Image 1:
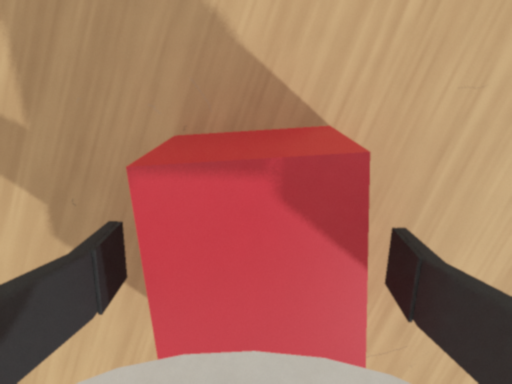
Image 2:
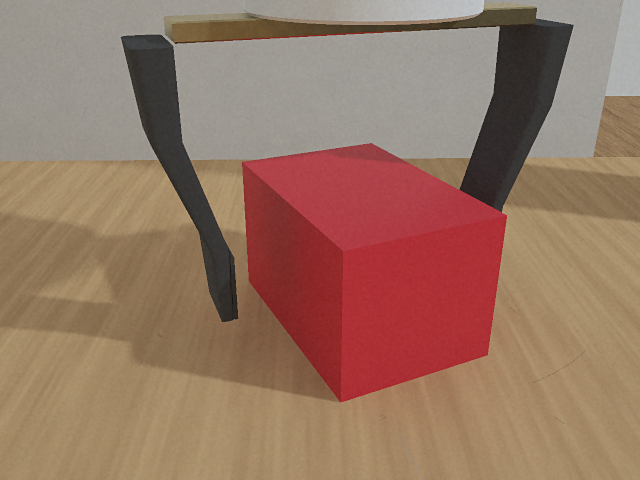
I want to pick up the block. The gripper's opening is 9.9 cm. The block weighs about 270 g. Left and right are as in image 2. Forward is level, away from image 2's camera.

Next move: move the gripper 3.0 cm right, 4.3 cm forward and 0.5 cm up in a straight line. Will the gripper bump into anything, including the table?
Yes
